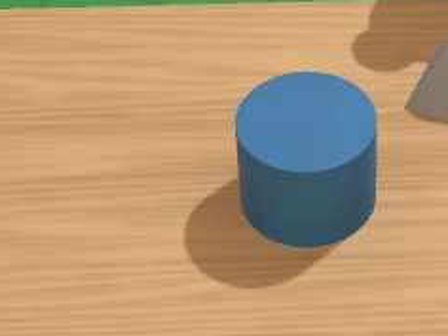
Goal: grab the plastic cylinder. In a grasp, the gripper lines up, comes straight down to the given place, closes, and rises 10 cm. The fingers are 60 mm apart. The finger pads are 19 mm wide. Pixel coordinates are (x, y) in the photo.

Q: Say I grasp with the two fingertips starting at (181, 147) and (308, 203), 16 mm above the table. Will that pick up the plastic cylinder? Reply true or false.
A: false
